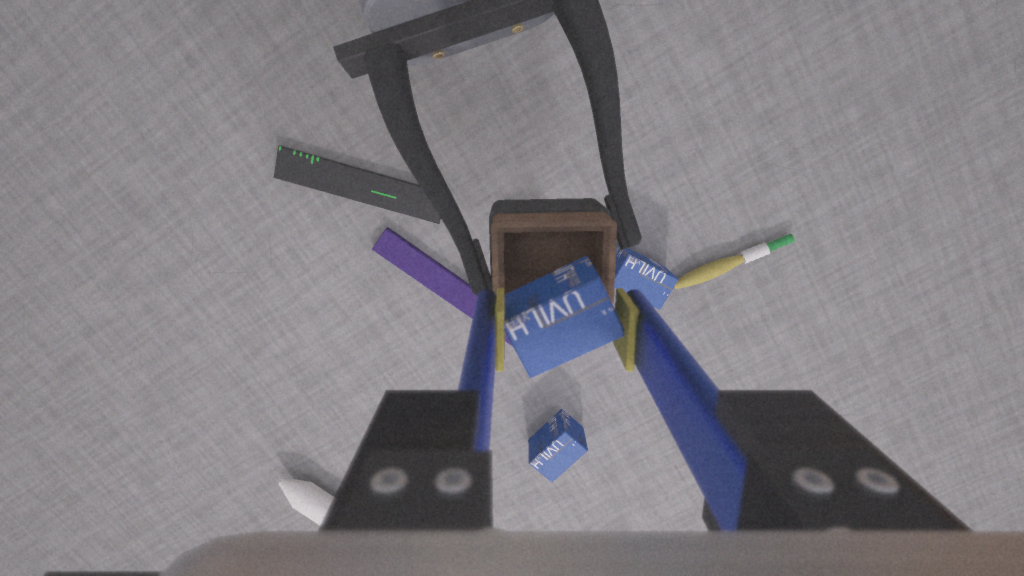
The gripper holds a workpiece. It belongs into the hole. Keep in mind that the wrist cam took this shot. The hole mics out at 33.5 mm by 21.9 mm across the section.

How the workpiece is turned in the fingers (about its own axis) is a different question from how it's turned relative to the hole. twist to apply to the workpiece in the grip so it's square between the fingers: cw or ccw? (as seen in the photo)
cw
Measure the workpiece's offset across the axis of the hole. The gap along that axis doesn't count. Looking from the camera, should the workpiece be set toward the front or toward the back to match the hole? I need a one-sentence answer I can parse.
It should be set toward the front.
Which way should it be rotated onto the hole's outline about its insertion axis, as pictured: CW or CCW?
CW
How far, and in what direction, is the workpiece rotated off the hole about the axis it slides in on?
25.5 degrees counterclockwise
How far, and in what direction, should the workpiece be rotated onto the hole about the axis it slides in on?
25.5 degrees clockwise
